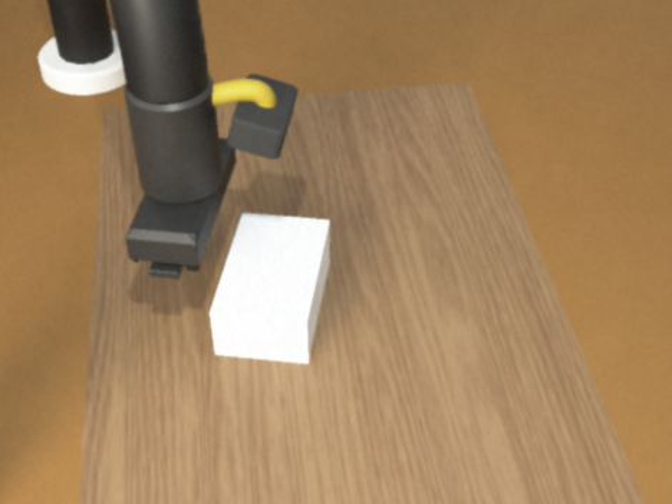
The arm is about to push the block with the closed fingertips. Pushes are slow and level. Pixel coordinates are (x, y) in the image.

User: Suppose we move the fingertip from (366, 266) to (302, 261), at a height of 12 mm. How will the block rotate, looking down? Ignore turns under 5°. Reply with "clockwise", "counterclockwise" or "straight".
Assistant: counterclockwise
